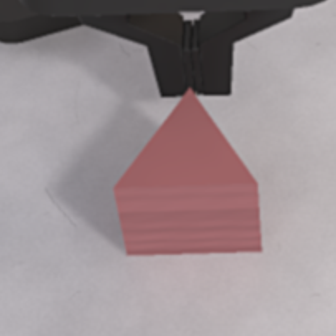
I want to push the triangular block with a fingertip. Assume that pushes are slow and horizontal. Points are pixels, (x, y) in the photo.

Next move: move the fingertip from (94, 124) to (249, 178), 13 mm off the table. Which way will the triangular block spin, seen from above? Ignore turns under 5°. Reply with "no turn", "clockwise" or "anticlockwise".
clockwise

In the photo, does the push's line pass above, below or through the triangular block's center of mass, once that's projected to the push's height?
Above it

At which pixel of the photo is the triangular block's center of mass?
(191, 186)

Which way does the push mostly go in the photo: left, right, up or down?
right
